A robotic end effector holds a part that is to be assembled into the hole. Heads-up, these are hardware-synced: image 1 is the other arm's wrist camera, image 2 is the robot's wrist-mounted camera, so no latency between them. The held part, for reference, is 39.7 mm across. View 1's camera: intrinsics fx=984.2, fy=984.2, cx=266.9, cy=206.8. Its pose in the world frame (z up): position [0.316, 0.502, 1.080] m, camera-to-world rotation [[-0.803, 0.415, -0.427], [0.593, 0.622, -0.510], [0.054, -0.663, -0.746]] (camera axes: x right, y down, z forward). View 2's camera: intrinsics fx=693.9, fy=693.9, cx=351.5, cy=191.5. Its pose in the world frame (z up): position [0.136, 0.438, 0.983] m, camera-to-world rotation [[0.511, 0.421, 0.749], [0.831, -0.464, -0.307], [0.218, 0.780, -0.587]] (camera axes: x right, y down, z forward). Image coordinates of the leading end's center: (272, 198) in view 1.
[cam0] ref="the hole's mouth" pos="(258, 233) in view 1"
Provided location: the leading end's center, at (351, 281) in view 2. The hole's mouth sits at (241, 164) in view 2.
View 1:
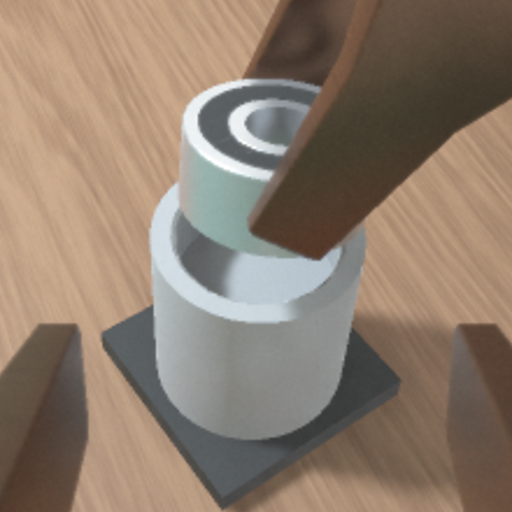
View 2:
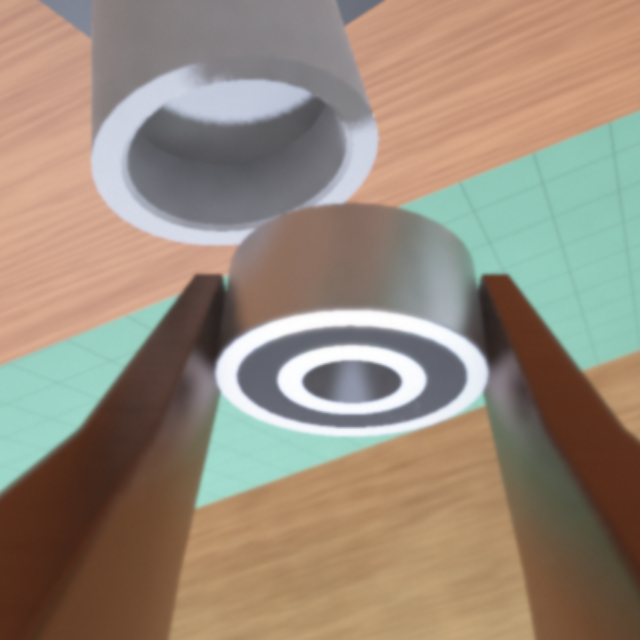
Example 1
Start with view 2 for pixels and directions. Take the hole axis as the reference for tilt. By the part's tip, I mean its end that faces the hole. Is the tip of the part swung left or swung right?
It's swung right.
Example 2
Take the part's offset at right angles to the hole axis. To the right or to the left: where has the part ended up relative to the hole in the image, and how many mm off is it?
To the right, 14.5 mm
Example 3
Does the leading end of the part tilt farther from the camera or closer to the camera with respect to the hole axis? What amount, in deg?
Farther, 5°
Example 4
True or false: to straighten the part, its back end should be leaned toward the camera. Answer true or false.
false
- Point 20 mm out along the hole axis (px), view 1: (263, 176)
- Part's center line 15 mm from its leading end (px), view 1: (280, 137)
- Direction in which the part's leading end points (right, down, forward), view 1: [-0.10, 0.81, 0.58]
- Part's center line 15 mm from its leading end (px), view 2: (351, 366)
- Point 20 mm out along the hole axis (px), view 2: (256, 255)
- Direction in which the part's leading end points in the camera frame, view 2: [0.00, -0.75, 0.66]
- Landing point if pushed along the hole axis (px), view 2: (318, 150)
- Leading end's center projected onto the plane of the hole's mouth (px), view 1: (265, 281)
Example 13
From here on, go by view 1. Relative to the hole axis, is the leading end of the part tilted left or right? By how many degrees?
Left, 2°
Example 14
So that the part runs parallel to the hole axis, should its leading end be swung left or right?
Right
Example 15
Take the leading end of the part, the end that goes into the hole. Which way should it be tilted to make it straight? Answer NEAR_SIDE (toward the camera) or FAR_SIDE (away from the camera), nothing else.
FAR_SIDE
